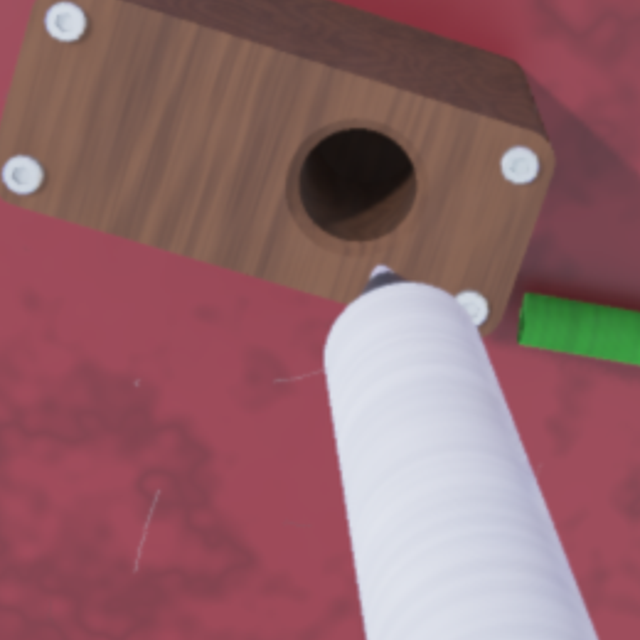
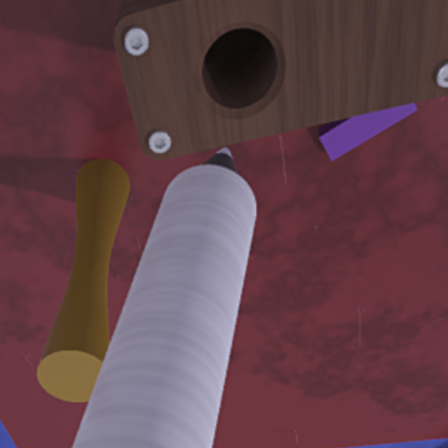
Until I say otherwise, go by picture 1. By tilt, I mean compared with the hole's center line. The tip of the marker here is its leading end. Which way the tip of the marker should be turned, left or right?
It should be turned to the right.
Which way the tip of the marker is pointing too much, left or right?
It points too much to the left.
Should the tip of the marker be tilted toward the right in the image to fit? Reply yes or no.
yes
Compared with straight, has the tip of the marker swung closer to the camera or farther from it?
closer
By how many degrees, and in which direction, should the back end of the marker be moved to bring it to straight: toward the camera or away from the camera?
4°, toward the camera
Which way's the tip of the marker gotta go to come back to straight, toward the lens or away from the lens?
Away
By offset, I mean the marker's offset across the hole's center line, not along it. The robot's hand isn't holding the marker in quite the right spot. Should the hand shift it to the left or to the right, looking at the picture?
It should shift it to the left.
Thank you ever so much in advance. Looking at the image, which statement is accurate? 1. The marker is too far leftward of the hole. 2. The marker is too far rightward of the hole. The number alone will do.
2
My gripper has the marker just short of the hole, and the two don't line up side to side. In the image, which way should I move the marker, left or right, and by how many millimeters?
Left, 5.0 mm
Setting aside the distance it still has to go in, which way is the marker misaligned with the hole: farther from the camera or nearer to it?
Farther
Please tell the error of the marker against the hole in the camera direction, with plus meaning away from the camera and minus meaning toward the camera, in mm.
+0.7 mm
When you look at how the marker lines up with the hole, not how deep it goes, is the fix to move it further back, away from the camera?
No
